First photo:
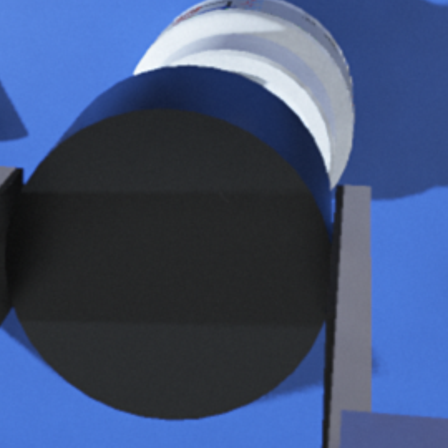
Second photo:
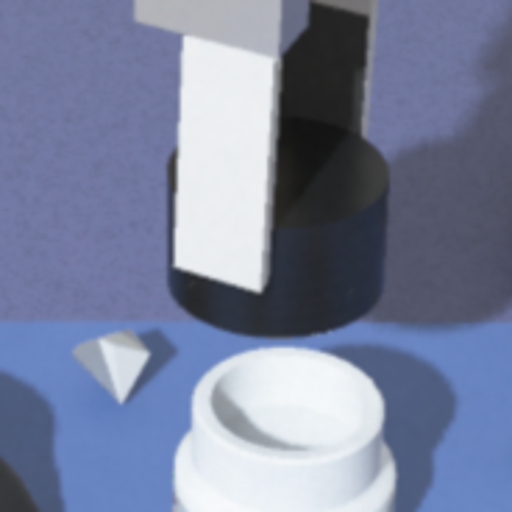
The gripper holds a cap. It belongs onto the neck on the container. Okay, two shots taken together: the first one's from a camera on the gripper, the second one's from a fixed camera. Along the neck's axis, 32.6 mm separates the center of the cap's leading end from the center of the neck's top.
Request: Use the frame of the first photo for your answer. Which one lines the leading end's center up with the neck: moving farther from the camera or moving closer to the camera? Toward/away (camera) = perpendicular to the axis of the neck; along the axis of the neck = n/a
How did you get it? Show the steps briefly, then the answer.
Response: The first photo: leading end at [191, 201], neck at [227, 154]
The second photo: leading end at [275, 279], neck at [288, 402]
Let g be the gap along the axis, d the offset away from the first photo's camera, and s the offset to the right in the first photo
s ≈ -3.1 mm
In the first photo it looks 9.0 mm out along the axis: 0.36 g + 0.93 d + 0.02 s = 9.0
In the second photo it looks 25.6 mm out along the axis: 0.8 g - 0.39 d + 0.46 s = 25.6
Solving: g = 32.4 mm, d = -2.8 mm
Answer: farther
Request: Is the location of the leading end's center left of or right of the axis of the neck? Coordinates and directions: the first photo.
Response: left
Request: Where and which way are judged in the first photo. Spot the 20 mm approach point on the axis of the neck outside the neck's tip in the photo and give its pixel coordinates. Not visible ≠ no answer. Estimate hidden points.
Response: [213, 193]
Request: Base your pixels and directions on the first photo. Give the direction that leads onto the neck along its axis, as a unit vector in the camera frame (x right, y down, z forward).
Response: [0.10, -0.21, 0.97]
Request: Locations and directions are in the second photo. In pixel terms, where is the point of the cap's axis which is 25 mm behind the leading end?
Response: [277, 177]
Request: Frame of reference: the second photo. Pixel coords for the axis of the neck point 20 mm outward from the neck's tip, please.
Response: [292, 327]
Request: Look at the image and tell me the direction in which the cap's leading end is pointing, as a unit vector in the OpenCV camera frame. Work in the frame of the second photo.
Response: [0.02, 0.86, 0.51]
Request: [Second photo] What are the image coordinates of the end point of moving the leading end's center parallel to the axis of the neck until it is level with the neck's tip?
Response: [269, 402]
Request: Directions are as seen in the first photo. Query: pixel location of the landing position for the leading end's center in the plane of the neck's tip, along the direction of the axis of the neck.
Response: [216, 136]
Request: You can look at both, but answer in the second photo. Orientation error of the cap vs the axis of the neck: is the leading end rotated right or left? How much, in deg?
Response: right, 1 degree
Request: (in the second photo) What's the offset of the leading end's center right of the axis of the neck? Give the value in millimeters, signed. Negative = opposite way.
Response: -4.2
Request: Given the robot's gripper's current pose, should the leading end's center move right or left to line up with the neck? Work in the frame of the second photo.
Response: right
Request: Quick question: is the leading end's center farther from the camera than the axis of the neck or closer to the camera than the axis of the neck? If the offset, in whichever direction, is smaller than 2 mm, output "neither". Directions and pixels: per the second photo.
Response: neither
